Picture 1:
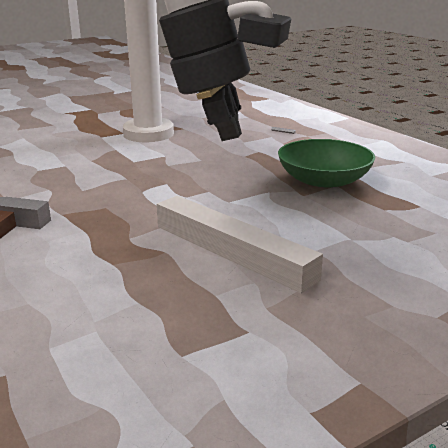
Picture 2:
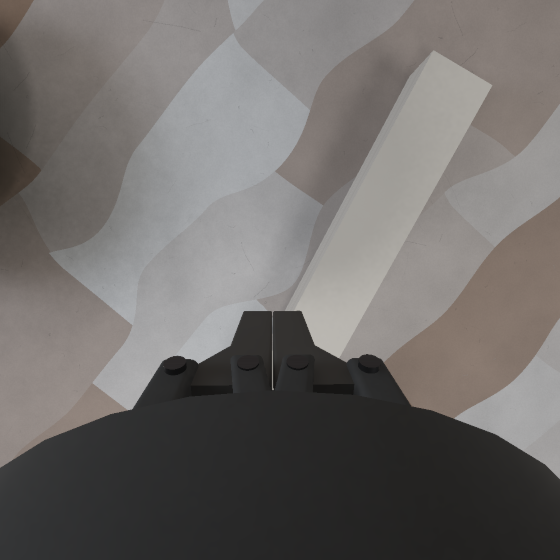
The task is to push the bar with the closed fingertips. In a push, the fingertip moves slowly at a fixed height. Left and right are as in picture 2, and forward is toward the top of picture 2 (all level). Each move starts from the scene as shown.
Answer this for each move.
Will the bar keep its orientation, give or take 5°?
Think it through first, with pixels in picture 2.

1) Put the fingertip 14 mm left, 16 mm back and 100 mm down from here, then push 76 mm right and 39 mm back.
Center of mass: (348, 262)
Path: (248, 313) to (379, 379)
Looking along the push, its line passes 51 mm right of the center of mass.
Pushing on the right turns it counterclockwise.
Answer: No.

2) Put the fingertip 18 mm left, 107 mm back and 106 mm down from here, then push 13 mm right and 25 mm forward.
Center of mass: (348, 262)
Path: (243, 456) to (264, 417)
Looking along the push, its line passes 1 mm right of the center of mass.
That leaves almost no lever to turn it.
Answer: Yes.

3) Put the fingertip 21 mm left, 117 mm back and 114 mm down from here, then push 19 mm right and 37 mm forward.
Center of mass: (348, 262)
Path: (239, 464) to (270, 409)
Looking along the push, its line passes 3 mm right of the center of mass.
That leaves almost no lever to turn it.
Answer: Yes.
